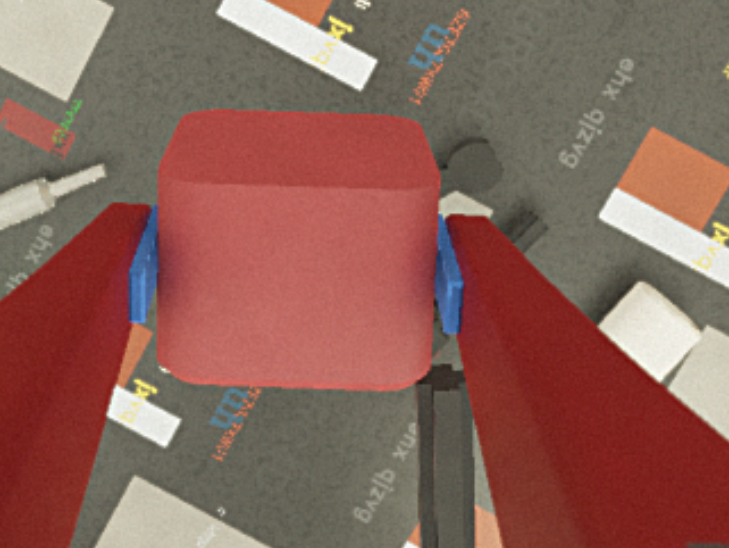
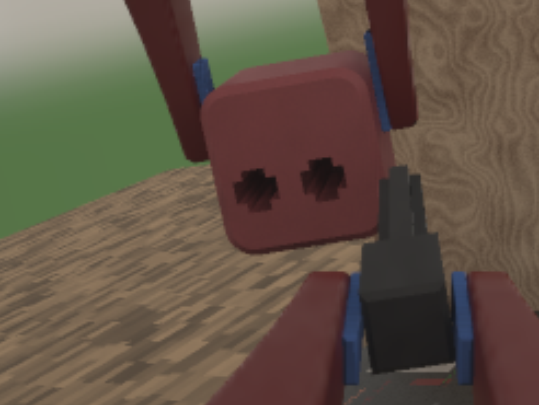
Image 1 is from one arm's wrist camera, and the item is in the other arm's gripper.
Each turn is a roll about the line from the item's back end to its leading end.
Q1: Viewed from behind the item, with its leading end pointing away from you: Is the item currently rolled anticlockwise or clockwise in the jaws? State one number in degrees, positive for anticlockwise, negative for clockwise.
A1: 8.4
